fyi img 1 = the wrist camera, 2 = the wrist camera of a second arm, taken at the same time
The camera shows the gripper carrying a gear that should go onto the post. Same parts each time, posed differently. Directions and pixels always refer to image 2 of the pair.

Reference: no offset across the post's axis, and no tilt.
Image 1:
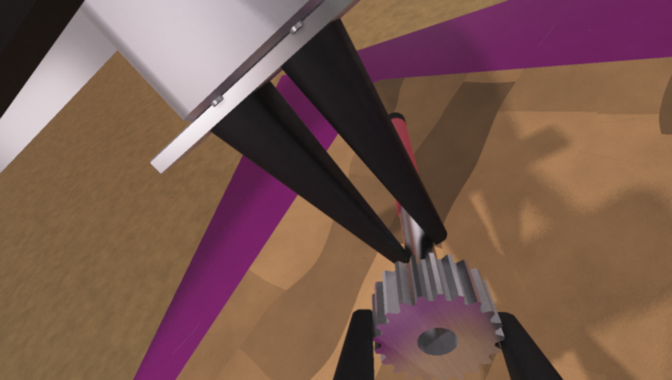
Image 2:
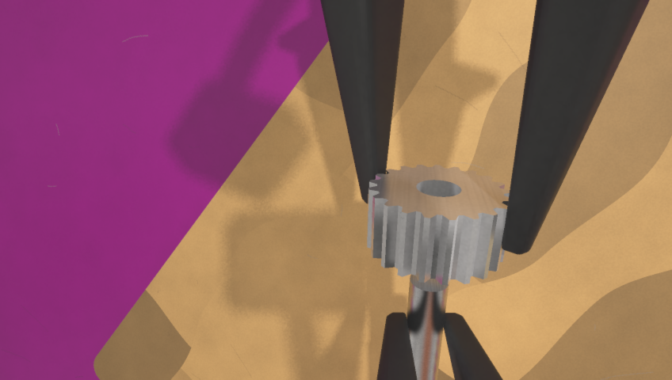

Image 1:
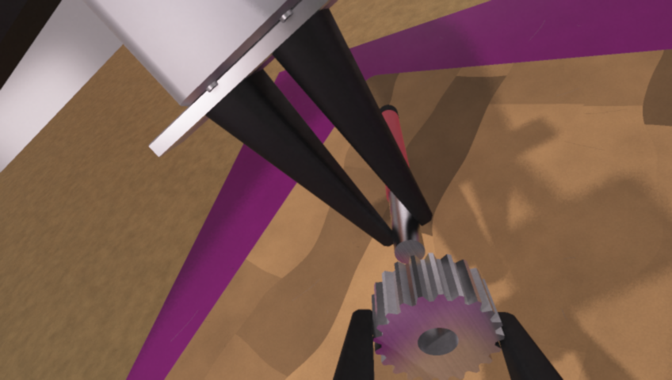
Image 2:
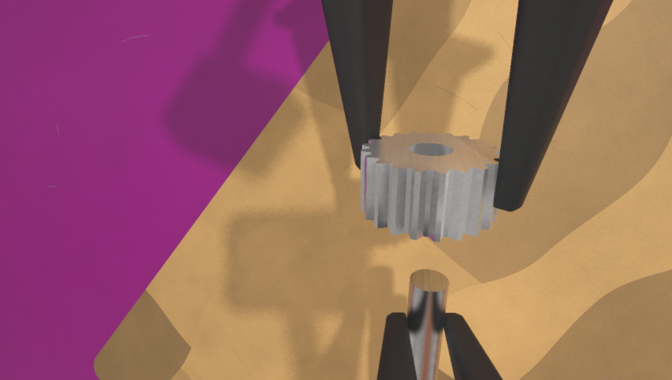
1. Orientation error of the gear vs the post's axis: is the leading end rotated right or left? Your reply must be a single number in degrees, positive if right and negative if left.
1
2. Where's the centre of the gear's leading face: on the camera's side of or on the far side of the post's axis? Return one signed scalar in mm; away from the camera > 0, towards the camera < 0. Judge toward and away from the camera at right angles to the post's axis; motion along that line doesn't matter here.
3.6
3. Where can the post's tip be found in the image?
(429, 280)
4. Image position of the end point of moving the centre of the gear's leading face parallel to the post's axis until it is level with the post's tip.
(420, 271)
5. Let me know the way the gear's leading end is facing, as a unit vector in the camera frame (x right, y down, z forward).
[0.01, 0.92, 0.38]
